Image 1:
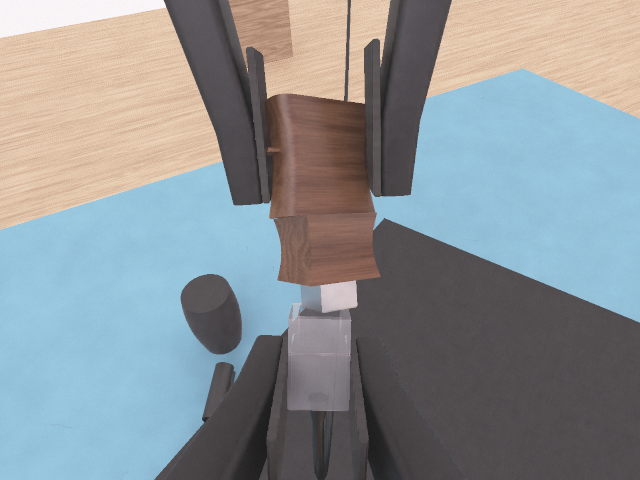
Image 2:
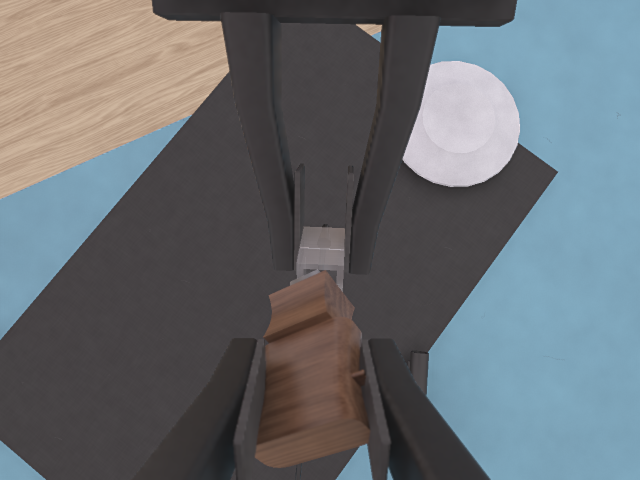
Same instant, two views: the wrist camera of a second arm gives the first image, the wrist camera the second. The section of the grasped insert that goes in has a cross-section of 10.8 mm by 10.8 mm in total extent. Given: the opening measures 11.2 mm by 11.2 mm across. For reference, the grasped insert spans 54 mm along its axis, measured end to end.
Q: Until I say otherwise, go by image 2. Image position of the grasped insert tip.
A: (312, 284)
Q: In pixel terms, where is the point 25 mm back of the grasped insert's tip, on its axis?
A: (311, 345)
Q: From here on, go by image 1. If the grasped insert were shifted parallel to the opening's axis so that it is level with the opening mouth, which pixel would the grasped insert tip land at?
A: (329, 310)
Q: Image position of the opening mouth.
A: (319, 310)
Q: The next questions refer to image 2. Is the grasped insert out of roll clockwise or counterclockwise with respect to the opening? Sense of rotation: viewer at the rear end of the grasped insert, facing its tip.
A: Counterclockwise
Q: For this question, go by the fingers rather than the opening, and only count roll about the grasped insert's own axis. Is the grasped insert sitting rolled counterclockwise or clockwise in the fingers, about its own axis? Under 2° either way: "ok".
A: Counterclockwise
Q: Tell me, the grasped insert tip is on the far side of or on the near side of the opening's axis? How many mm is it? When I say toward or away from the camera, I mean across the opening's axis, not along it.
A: 0.6 mm to the far side
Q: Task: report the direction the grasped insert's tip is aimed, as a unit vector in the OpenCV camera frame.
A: [-0.01, -0.60, 0.80]
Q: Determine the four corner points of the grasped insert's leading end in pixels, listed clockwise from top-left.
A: (291, 281), (317, 269), (333, 288), (307, 299)
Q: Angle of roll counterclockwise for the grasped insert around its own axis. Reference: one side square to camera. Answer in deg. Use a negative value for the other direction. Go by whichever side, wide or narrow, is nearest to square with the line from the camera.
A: 31
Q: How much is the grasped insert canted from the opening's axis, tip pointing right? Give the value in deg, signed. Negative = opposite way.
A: -5
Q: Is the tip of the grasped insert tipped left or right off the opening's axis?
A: Left
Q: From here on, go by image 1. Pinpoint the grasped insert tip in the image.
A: (329, 307)
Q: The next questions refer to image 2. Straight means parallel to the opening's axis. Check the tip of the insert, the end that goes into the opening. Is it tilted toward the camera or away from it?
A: Toward the camera
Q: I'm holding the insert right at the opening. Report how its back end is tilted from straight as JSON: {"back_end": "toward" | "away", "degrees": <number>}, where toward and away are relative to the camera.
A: {"back_end": "away", "degrees": 4}
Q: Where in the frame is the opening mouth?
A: (319, 282)
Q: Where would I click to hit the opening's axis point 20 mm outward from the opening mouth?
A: (315, 325)
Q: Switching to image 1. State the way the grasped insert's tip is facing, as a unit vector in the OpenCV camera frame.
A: [0.06, 1.00, 0.02]
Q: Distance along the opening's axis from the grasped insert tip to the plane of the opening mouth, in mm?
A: 0.8 mm
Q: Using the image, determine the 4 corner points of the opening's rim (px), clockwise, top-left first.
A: (300, 304), (339, 305), (341, 316), (297, 316)
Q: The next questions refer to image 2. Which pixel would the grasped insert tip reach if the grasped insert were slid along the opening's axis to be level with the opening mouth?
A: (312, 283)
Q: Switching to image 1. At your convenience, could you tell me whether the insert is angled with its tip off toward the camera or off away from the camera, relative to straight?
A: Toward
